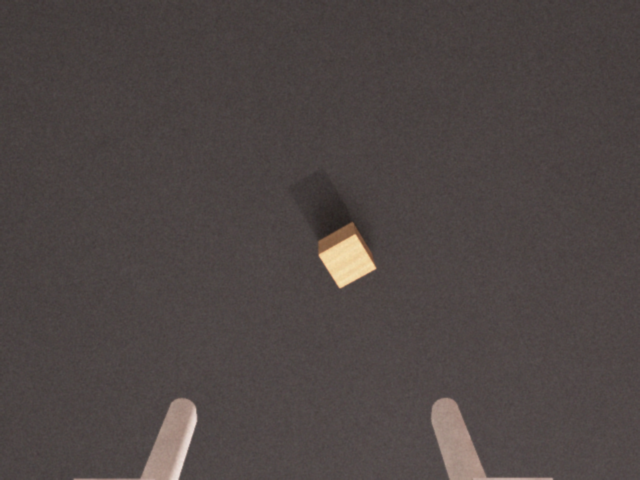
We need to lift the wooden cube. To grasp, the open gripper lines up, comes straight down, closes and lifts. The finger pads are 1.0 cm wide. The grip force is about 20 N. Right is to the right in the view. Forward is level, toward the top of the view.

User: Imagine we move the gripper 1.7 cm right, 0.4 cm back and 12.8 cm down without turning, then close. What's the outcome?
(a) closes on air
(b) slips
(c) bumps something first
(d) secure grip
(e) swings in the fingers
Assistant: d

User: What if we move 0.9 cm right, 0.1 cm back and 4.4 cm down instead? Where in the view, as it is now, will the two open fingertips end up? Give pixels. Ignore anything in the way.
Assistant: (246, 338) and (430, 338)
